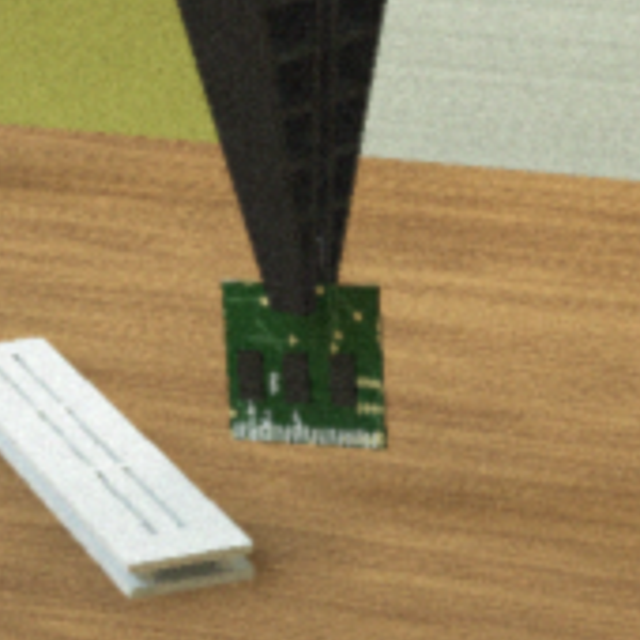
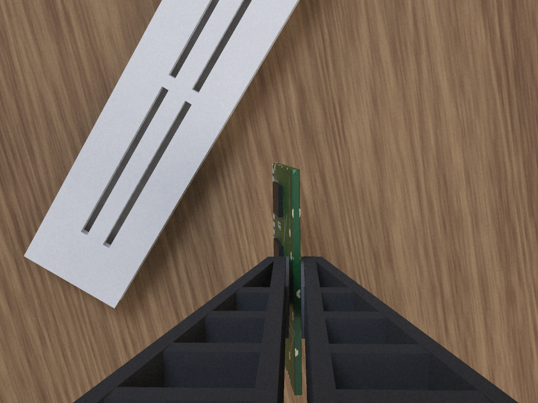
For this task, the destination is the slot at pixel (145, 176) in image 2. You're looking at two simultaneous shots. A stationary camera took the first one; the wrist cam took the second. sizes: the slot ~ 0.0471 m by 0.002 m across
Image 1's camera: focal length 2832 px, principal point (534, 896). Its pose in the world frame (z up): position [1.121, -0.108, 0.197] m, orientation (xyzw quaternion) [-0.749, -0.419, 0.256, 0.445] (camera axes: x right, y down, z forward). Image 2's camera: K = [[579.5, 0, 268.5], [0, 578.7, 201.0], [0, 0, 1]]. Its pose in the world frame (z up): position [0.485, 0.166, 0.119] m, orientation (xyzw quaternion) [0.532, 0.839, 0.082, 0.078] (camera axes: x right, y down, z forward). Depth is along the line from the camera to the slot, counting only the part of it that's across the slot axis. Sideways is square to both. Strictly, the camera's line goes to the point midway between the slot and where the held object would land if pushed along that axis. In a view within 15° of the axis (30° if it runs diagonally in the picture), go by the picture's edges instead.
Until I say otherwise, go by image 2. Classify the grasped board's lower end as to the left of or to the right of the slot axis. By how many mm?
40.4 mm right
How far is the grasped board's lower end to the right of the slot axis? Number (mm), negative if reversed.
40.4
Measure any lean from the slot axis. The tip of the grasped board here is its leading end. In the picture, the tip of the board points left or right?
left
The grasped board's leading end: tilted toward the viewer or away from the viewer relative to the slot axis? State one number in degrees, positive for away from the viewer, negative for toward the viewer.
10.1
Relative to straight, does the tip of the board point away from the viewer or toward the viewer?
away
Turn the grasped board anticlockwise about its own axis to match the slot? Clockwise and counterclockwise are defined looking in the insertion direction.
No
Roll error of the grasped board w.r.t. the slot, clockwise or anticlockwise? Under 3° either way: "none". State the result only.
Anticlockwise
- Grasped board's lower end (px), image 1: (308, 444)
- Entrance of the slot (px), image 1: (154, 497)
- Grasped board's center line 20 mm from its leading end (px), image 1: (303, 360)
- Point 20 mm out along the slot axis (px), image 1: (147, 416)
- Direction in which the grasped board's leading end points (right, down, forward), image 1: [0.03, 0.95, 0.30]
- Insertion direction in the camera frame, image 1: [0.01, 0.88, 0.47]
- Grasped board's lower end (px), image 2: (276, 250)
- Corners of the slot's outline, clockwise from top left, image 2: (185, 100), (191, 104), (109, 248), (102, 244)
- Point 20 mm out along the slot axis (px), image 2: (125, 191)
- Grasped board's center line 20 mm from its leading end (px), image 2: (285, 265)
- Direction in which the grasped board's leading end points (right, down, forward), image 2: [-0.10, -0.10, 0.99]
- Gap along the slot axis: 6.0 mm
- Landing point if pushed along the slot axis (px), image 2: (277, 243)
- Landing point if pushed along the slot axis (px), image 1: (309, 467)
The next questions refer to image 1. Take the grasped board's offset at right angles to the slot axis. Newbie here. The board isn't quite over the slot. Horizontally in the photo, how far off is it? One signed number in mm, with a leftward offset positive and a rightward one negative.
-37.5 mm
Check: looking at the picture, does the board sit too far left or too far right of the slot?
Too far right
